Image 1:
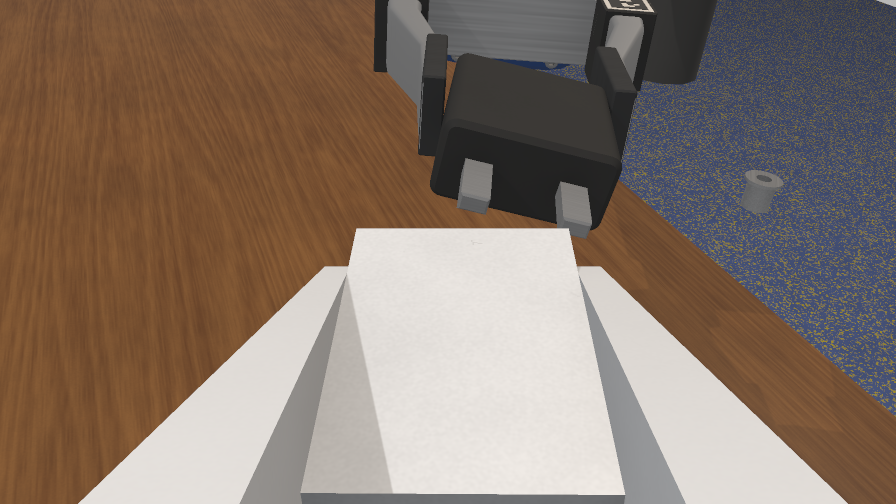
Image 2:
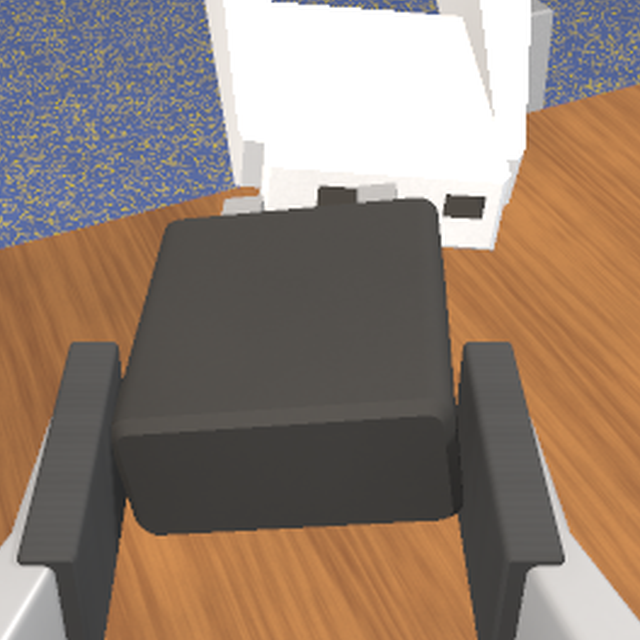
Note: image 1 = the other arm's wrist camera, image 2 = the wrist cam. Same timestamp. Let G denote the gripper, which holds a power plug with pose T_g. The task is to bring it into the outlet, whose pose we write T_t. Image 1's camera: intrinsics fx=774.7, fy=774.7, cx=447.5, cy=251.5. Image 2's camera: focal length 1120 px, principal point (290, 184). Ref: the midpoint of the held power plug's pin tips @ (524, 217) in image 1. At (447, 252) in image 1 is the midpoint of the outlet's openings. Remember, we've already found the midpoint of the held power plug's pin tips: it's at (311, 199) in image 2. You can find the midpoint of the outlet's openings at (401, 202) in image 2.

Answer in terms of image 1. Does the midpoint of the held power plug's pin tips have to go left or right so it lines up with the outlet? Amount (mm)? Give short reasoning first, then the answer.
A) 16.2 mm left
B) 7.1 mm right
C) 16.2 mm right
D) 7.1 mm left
Tip at (524, 217), outlet at (447, 252)
Gap along the axis ≈ 7.1 mm
Pushed straight in, it lands at (526, 235)
Its miss has a component of 79.9 px right
Scale that way ≈ 4.93 px/mm
Offset = 79.9 / 4.93 = 16.2 mm
Final answer: A
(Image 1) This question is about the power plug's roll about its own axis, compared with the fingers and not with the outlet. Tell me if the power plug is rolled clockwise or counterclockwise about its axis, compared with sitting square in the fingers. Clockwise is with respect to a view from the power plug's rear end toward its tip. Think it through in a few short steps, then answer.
Across its tip, its midline runs from (458, 201) to (589, 232)
Square in the fingers, that would run from (457, 210) to (591, 224)
So it's rolled about 9° counterclockwise
Final answer: counterclockwise
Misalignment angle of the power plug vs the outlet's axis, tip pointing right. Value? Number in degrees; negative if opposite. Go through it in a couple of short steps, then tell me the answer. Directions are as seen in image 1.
Tip at (524, 217)
50 mm back along its center line: (524, 118)
If it were straight, that would be at (511, 117)
The difference has a component of 12.4 px right
At about 3.82 px/mm, that's 12.4 / 3.82 = 3.2 mm
Its rear end leans asin(3.2 / 50) = 4° that way, so its tip points left
Final answer: -4
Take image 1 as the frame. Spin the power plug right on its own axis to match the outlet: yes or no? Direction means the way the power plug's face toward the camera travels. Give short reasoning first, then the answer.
Across its tip, its midline runs from (458, 201) to (589, 232)
Matched to the outlet, that would run from (456, 214) to (592, 219)
So it's rolled about 14° right
Final answer: no
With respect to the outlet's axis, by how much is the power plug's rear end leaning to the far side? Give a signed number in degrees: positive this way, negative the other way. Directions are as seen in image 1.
0
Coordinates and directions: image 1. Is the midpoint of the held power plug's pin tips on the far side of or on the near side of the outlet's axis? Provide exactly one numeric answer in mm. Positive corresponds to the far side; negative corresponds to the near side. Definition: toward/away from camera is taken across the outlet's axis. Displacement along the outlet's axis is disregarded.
-3.2
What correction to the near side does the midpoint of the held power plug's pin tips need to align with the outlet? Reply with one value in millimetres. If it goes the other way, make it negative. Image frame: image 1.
-3.2
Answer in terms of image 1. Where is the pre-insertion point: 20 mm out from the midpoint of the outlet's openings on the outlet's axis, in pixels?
(448, 203)
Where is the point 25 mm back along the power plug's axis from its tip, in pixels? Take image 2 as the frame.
(303, 293)
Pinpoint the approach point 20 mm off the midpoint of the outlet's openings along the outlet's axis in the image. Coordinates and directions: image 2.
(411, 273)
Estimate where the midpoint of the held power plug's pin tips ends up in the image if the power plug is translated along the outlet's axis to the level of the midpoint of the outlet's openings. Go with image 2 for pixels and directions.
(310, 175)
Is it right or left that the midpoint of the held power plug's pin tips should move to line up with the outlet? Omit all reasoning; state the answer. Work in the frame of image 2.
right
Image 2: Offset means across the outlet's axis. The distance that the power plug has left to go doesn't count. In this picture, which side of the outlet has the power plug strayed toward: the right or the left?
It has strayed toward the left.
